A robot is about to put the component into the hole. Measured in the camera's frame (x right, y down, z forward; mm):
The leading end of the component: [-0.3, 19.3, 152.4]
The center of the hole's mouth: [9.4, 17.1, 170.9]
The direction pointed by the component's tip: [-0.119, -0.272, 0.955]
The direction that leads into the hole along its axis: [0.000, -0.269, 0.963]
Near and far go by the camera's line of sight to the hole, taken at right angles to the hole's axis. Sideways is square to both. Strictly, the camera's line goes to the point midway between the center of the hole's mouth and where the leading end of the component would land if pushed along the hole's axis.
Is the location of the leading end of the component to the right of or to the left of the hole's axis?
Left

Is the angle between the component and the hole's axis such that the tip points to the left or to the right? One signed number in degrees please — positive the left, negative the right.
+7

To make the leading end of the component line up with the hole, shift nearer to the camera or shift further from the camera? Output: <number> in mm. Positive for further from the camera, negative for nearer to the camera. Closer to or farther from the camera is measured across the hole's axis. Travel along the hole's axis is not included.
+3.6

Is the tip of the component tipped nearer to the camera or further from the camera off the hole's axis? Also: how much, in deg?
Nearer, 1 degree
